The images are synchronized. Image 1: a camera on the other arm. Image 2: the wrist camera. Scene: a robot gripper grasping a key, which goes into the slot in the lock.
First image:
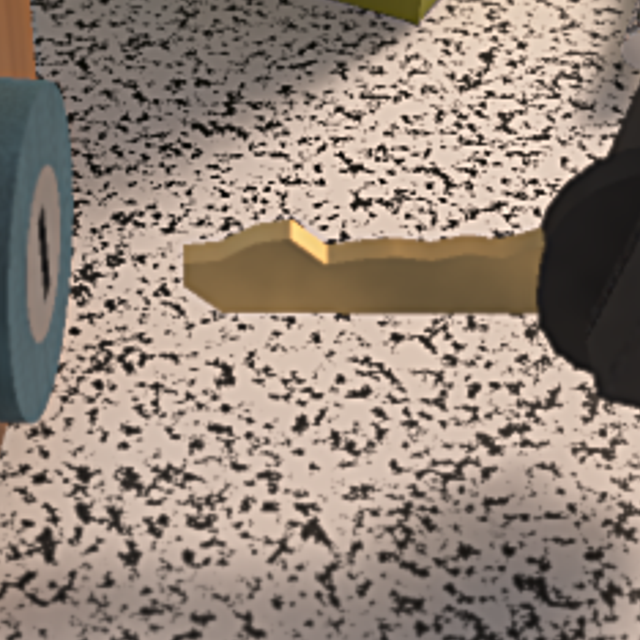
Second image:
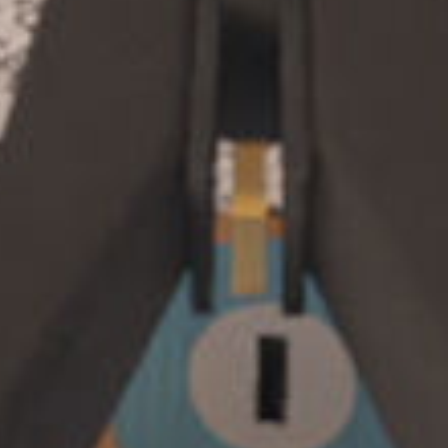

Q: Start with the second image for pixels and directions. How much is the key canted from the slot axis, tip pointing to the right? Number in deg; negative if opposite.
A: 4
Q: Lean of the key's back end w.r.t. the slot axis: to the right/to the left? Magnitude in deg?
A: Left, 4°
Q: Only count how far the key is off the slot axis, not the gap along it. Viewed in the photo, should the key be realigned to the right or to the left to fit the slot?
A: Right
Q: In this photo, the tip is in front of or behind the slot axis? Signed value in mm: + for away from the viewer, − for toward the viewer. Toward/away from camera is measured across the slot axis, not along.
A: 2
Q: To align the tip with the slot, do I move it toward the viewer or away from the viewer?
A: Toward
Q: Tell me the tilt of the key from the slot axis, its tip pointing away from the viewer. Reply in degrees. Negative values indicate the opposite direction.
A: 2
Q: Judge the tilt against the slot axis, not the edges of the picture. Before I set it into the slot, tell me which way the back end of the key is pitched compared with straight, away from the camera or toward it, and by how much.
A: Toward the camera by 2°
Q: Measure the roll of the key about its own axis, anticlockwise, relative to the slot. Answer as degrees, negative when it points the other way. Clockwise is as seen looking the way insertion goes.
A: 2
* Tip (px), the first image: [183, 265]
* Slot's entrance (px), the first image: [43, 254]
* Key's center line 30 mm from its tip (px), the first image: [553, 268]
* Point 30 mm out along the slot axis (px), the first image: [424, 282]
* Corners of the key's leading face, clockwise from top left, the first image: [183, 244], [185, 267], [183, 286], [182, 264]
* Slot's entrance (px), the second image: [272, 378]
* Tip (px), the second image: [248, 281]
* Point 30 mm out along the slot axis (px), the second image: [311, 167]
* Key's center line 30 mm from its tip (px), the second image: [250, 49]
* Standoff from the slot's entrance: 11 mm
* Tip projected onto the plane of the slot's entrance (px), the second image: [237, 349]
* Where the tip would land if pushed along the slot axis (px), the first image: [52, 256]
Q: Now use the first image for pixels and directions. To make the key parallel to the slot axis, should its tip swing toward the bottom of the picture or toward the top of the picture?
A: Up
